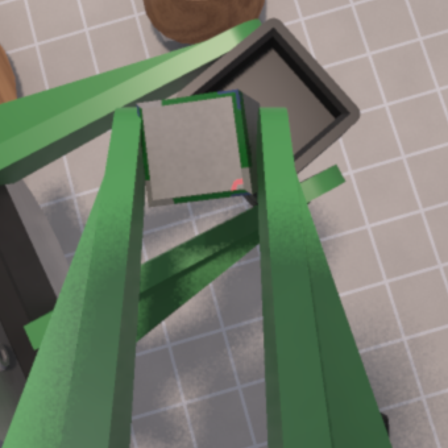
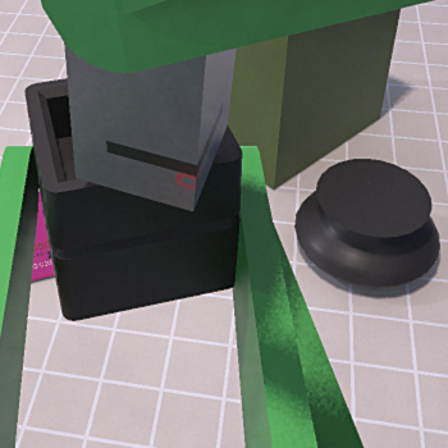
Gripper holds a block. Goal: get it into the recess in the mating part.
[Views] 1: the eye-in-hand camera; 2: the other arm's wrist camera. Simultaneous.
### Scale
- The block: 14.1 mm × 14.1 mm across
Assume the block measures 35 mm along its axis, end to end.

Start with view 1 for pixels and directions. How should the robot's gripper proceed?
Swing the block's tail end 8° right and 7° up in the image, pivoting on its tip. Roll it 33° counterclockwise, as seen from its tail end. Move the block 7.6 mm right and 7.9 mm up in the image. Then guide it straight in.

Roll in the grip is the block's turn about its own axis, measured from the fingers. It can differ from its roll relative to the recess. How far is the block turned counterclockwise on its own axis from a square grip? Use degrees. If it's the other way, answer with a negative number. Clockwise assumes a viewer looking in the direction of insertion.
8
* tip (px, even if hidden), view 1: (226, 148)
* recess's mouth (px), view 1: (267, 106)
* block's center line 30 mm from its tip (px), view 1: (198, 148)
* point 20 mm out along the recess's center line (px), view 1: (275, 83)
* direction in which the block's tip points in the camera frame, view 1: [0.15, 0.10, 0.98]
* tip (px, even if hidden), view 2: (153, 155)
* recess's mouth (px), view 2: (126, 118)
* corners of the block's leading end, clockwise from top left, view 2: (124, 109), (217, 133), (187, 208), (86, 179)
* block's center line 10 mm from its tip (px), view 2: (155, 95)
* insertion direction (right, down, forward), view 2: [0.04, 0.83, 0.56]
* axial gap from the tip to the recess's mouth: 1.7 mm
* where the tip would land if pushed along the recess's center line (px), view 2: (154, 167)
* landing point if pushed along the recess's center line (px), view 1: (225, 150)

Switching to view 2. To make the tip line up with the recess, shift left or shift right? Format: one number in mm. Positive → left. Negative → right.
3.2
